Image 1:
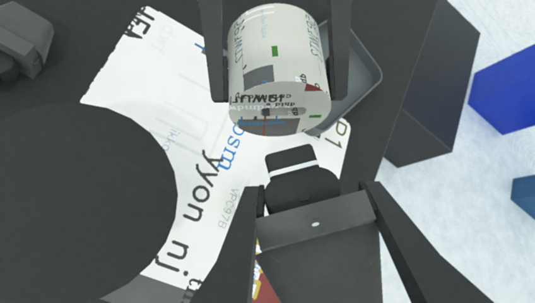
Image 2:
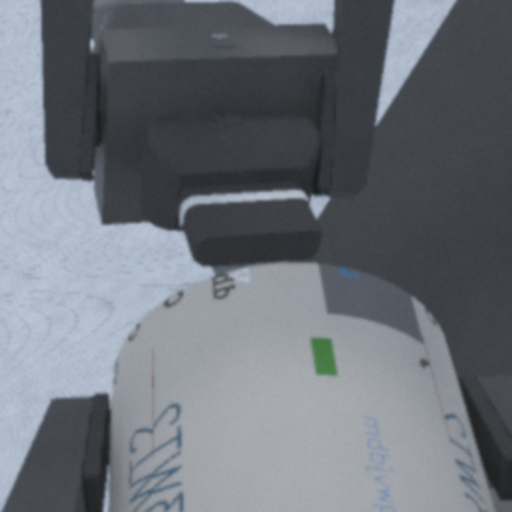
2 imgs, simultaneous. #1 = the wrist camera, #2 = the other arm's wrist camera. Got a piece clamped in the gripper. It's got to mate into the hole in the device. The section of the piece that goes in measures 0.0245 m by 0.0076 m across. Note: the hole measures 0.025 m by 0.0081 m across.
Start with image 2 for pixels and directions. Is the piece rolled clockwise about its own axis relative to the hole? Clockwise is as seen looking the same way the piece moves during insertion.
No

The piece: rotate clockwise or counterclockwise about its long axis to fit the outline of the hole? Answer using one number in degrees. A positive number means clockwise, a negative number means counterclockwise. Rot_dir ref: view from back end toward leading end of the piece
8
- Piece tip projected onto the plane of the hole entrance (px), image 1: (283, 106)

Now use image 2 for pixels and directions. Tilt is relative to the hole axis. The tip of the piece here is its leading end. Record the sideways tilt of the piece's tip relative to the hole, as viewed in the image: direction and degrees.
Right, 10°

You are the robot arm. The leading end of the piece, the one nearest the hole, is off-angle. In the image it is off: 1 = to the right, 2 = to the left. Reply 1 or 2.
1
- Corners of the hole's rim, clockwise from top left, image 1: (260, 108), (307, 107), (304, 115), (260, 116)
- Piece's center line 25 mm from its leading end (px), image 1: (302, 199)
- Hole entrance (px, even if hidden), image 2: (268, 381)
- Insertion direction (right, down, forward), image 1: [-0.06, -0.90, 0.43]
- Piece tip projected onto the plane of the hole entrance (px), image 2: (272, 358)
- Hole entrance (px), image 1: (283, 111)
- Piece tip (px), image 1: (288, 151)
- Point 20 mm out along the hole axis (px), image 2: (259, 297)
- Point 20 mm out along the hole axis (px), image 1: (286, 144)

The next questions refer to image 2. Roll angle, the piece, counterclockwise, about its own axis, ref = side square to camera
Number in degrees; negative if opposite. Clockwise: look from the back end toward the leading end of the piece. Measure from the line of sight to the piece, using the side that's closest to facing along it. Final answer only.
24
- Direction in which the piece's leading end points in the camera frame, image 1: [-0.24, -0.88, 0.42]
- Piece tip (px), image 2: (259, 248)
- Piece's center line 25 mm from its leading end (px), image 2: (226, 167)

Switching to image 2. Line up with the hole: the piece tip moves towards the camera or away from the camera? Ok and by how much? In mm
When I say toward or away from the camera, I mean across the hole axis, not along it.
5.6 mm away

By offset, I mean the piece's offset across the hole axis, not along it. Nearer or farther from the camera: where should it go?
farther

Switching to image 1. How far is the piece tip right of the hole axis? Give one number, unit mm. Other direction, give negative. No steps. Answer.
0.4
